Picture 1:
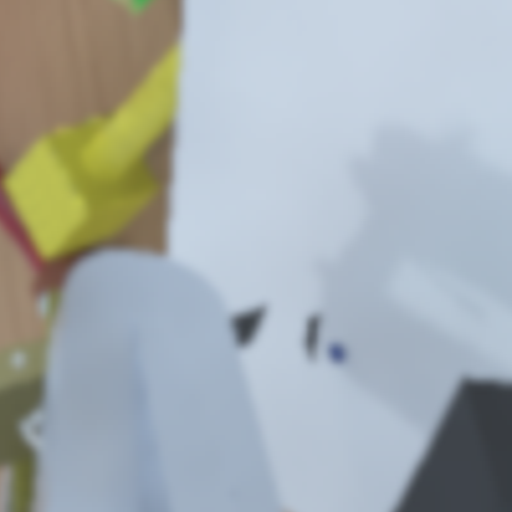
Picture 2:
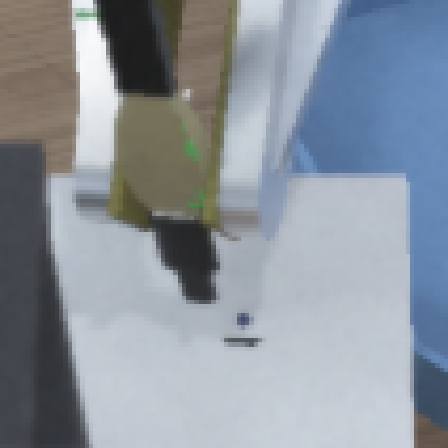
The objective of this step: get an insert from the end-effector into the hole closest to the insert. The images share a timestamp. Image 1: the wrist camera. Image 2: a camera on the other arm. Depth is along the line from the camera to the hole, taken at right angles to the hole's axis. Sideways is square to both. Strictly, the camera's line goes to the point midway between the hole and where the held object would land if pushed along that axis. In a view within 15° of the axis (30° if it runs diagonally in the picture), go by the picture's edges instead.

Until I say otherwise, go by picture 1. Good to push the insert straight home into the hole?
No. Swing the insert's rear end 4° toward the bottom of the picture and 4° to the far side, pivoting on its leading end. Roll it 12° counterclockwise, as seen from its rear end. Shift the insert 3.3 mm toward the bottom of the picture and 4.0 mm to the far side. Then push it straight in.
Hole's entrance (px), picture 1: x=311, y=335
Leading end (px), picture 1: x=257, y=321
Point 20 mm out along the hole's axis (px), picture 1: x=141, y=416
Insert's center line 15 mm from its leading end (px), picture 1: x=124, y=368
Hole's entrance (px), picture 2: x=242, y=341
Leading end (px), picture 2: x=199, y=300
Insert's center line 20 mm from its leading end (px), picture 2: x=172, y=193
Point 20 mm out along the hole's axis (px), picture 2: x=234, y=238
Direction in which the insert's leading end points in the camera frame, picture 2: [0.15, 0.69, 0.71]
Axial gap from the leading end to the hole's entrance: 7.7 mm
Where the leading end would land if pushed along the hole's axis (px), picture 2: x=203, y=338
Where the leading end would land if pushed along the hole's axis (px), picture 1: x=320, y=291

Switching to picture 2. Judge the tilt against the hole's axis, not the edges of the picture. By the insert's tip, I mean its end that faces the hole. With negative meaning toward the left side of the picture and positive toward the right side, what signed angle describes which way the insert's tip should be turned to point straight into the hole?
-5°

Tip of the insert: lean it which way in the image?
Left
